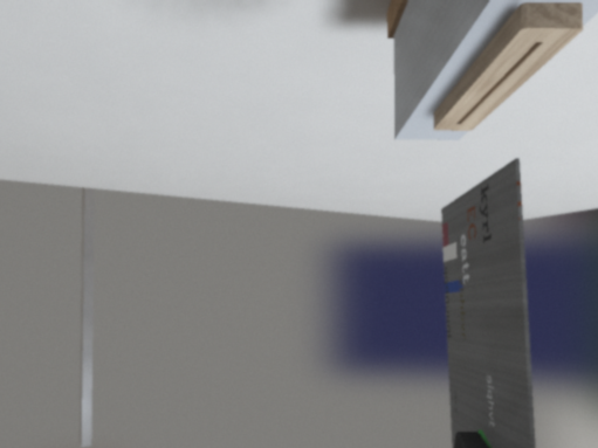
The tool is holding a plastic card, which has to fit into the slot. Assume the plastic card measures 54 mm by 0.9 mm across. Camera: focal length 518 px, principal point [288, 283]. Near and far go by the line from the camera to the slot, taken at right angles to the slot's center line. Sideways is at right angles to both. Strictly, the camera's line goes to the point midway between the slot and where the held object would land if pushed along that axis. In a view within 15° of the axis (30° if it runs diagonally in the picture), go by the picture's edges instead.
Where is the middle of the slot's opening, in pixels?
[491, 91]
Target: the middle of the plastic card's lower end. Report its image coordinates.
[472, 187]
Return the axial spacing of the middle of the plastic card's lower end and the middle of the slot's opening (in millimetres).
27.6 mm
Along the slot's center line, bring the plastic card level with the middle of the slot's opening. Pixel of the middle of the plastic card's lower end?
[471, 85]
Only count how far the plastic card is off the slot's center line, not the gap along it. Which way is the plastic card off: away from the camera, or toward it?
toward
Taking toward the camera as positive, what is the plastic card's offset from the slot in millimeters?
5.9 mm
